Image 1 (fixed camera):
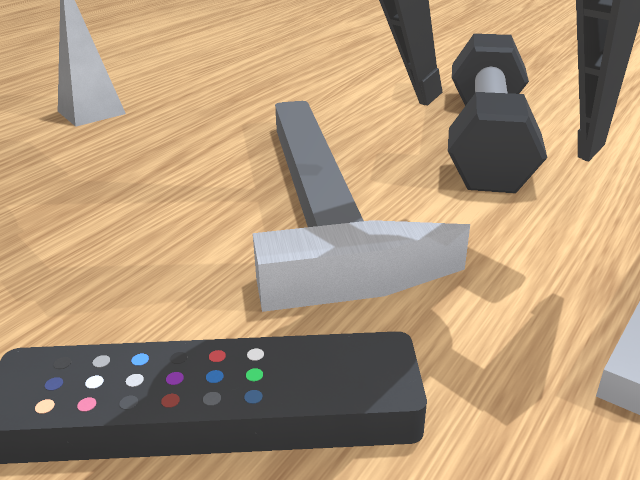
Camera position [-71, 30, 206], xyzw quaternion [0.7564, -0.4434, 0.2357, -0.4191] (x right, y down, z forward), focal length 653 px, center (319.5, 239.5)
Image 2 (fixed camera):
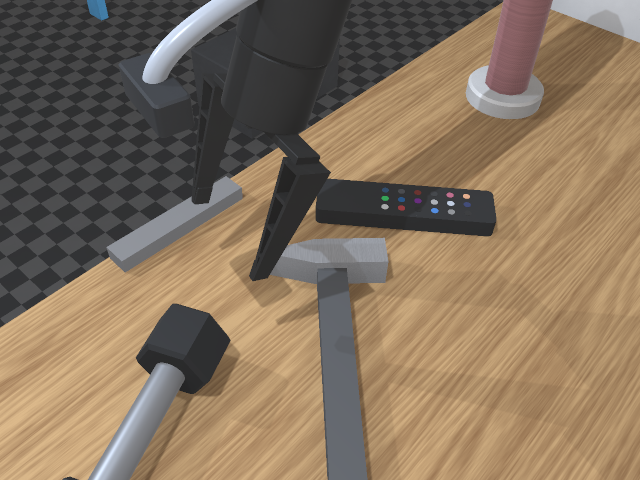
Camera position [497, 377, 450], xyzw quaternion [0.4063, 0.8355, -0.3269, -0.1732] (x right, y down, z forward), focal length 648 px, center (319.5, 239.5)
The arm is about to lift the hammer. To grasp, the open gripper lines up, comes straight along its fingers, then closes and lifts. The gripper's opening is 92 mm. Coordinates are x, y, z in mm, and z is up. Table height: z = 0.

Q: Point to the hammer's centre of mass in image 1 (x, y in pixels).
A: [339, 249]
